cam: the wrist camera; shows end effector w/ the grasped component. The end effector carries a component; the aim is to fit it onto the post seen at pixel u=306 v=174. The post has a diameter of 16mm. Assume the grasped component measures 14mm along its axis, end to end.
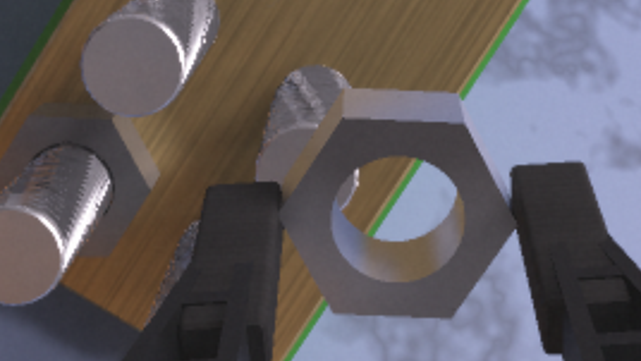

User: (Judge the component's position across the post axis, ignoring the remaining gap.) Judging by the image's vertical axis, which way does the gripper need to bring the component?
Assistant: Down
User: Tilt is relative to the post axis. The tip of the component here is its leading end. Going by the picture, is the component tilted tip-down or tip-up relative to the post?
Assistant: tip-up
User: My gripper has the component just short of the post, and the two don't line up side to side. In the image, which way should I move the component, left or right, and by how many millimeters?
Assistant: Left, 12.5 mm
